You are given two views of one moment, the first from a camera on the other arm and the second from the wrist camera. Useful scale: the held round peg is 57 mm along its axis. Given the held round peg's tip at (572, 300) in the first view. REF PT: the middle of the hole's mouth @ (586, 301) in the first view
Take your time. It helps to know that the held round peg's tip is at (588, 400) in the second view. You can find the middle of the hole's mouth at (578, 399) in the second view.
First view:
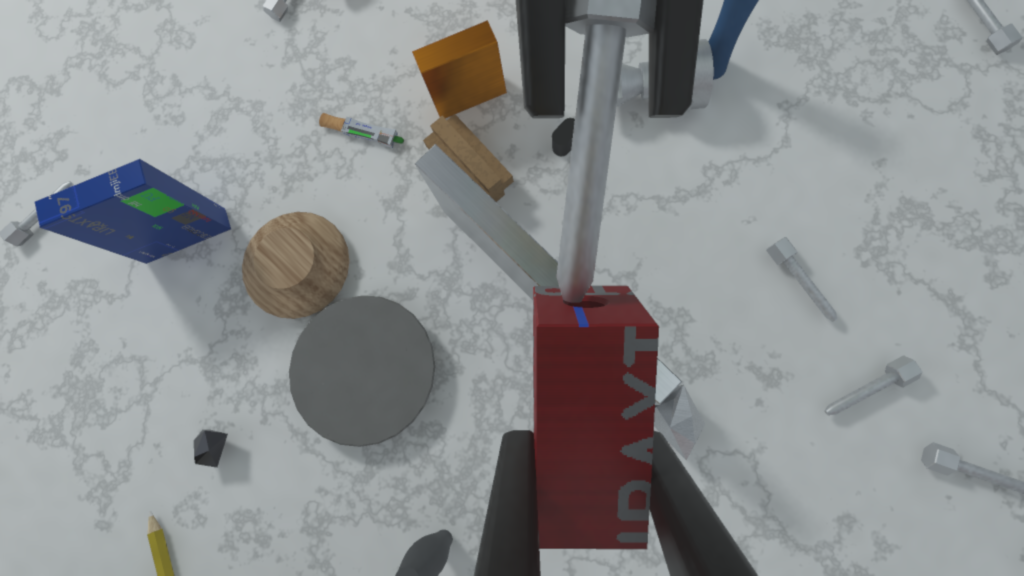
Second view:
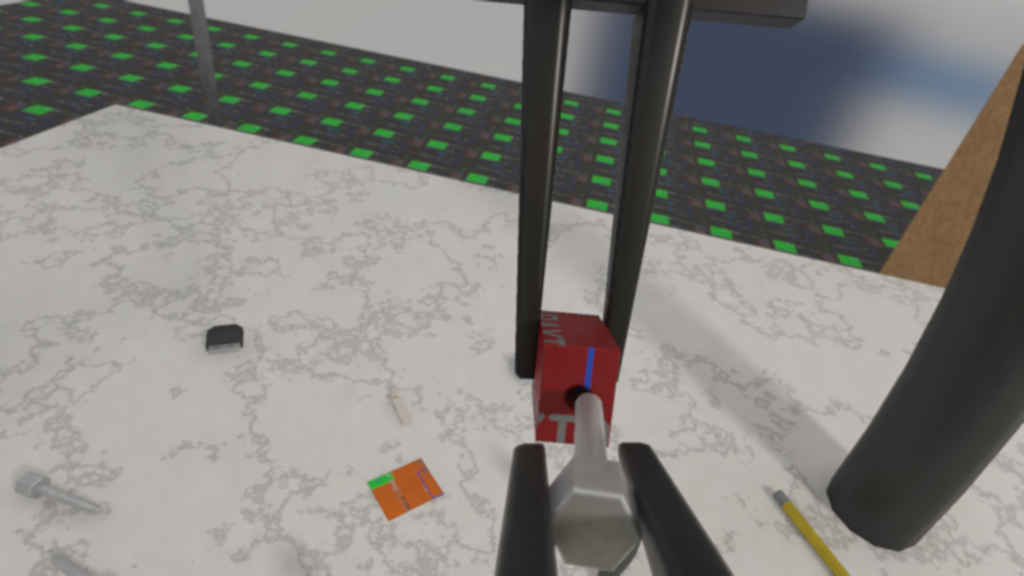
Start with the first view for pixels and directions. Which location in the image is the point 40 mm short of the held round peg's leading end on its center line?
(601, 62)
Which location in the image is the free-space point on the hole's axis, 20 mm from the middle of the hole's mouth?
(588, 188)
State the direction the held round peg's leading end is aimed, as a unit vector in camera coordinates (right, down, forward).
[-0.10, 0.97, 0.23]
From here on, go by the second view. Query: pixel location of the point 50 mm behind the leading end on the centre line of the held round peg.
(592, 507)
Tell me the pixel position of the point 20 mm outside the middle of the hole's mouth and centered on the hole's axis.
(587, 432)
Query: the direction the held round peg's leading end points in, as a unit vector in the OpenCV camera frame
[0.12, -0.17, 0.98]
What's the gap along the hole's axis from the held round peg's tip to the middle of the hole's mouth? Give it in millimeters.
0.3 mm
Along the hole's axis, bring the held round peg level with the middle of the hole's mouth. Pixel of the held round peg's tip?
(588, 399)
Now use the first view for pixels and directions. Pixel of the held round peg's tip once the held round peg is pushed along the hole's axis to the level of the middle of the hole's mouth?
(572, 301)
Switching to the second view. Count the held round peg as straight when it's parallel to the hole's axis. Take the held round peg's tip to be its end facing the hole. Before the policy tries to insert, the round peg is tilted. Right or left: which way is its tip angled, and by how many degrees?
Right, 6 degrees
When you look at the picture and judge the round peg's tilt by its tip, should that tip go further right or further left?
The tip should go further left.
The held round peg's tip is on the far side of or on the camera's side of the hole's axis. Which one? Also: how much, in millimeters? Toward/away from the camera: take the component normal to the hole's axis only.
far side, 0.8 mm
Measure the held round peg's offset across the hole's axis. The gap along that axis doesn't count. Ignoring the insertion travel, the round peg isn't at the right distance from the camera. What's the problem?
It's too far from the camera.
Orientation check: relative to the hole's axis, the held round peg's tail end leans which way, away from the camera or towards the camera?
towards
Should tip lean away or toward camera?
toward
